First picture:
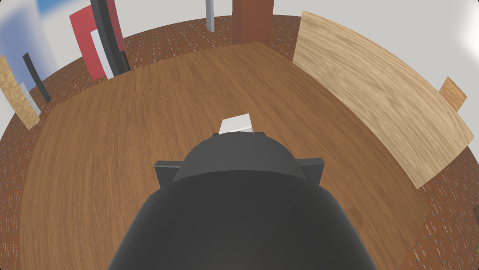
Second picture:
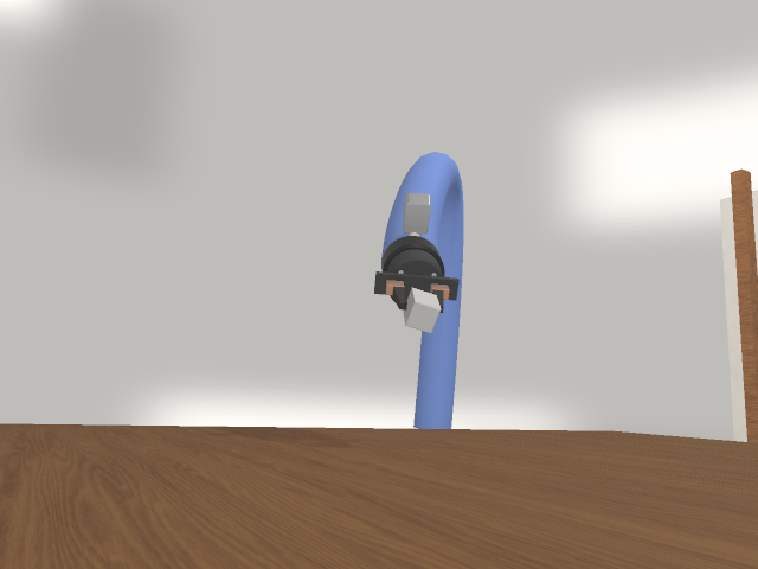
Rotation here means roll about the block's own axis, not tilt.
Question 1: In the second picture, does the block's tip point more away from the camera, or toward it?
Toward

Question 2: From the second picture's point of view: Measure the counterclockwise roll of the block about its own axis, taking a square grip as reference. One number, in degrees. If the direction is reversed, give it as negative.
-14

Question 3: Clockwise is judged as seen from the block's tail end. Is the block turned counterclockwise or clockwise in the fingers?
Counterclockwise

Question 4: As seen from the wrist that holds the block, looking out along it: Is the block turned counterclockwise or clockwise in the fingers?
Counterclockwise

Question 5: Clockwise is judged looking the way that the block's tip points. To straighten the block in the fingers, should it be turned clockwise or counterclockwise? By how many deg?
Clockwise, 14°
